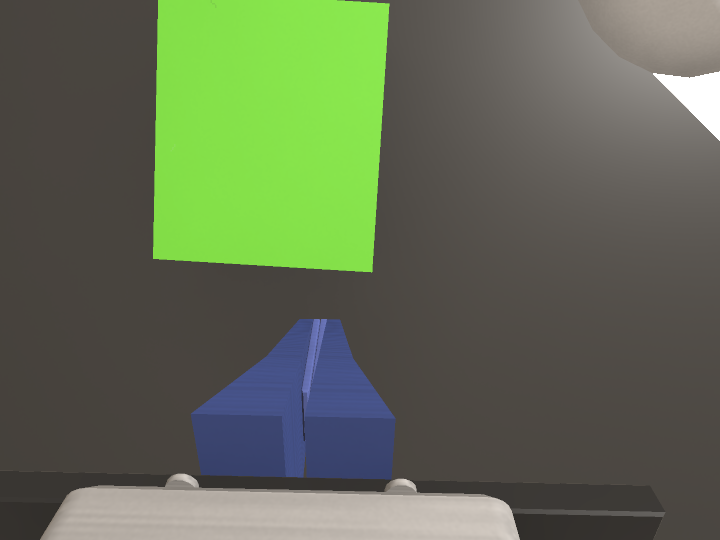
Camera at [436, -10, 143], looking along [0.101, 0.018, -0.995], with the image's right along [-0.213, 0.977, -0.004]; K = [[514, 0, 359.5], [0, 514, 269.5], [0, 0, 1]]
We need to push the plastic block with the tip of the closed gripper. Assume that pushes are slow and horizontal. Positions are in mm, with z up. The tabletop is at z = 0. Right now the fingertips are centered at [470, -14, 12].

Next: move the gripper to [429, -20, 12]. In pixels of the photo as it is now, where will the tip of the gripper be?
[329, 182]

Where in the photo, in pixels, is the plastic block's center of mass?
[278, 143]

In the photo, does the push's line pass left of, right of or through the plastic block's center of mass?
Right of it

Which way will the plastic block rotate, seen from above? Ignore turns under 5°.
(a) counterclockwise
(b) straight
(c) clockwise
a
